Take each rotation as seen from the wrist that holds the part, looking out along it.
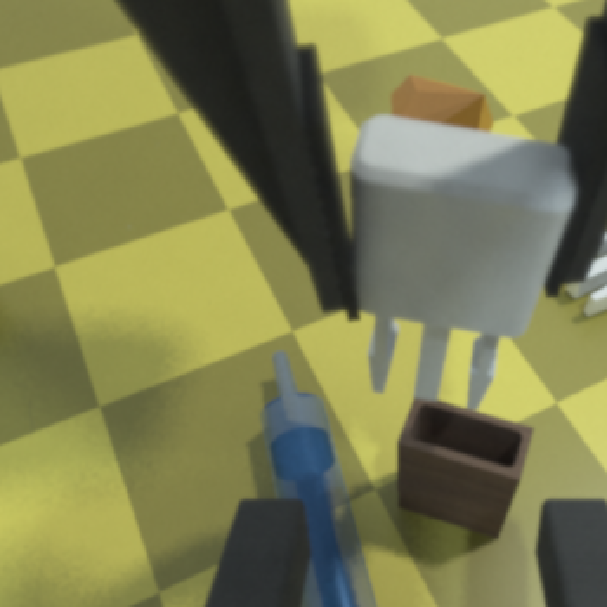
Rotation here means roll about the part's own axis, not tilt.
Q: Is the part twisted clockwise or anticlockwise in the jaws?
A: clockwise
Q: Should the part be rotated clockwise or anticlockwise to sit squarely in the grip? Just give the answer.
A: anticlockwise
